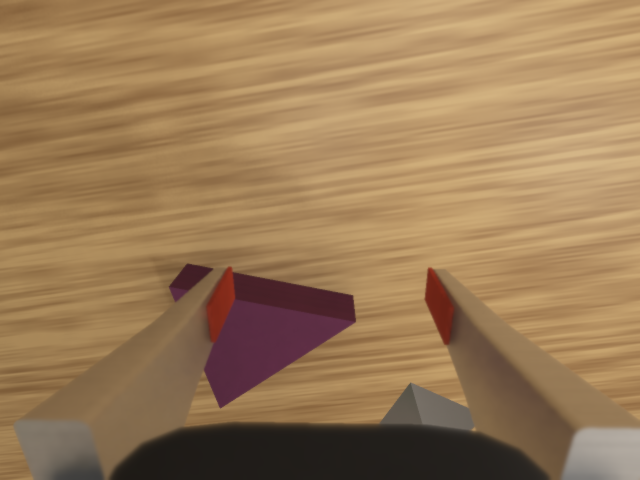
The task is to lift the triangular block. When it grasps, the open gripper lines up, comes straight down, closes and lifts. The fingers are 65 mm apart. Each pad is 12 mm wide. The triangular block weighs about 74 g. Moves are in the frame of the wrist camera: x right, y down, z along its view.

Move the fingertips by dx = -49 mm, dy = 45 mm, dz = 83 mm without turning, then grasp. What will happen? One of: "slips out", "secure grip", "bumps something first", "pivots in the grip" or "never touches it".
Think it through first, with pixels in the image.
Open fingertips: (176, 348) and (294, 349)
Their height above the table: 11 mm
Way in: a finger hits the triangular block at (294, 361).
Answer: bumps something first

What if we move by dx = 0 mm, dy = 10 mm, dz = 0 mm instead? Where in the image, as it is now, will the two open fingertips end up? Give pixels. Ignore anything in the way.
(233, 312) and (425, 314)

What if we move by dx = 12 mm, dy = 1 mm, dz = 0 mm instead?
(268, 284) and (460, 286)
